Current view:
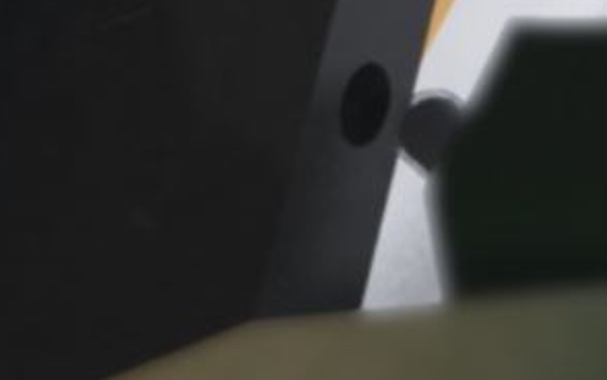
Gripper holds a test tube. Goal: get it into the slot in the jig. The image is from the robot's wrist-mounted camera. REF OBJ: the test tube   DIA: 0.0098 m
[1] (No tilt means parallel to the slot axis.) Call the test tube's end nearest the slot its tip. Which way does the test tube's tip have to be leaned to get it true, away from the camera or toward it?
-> Toward

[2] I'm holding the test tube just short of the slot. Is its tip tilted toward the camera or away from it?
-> Away from the camera.

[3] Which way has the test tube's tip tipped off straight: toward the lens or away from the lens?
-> Away from the lens, by 25.7°.

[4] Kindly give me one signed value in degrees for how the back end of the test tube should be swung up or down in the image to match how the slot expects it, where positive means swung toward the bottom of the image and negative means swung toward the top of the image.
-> -19.4°

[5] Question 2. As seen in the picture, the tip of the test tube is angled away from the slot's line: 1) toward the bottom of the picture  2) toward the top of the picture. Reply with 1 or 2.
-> 2

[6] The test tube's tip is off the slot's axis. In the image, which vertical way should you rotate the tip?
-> Down

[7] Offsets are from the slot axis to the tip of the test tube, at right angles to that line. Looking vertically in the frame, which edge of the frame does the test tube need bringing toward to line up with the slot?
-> The top edge

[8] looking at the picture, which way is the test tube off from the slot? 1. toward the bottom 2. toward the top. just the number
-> 1

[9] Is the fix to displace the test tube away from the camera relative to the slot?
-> Yes
